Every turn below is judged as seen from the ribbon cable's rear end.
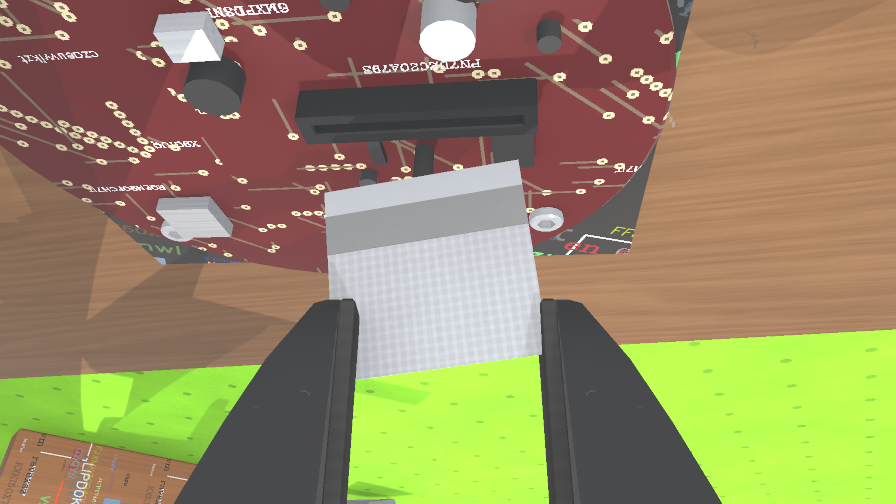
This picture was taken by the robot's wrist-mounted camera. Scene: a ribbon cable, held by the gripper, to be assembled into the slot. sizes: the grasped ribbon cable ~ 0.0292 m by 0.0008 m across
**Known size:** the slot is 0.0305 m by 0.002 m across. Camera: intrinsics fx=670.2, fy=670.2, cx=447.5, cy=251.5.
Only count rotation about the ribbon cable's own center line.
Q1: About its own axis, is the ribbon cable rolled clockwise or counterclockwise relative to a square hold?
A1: counterclockwise
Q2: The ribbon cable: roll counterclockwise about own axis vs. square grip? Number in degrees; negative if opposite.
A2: +9
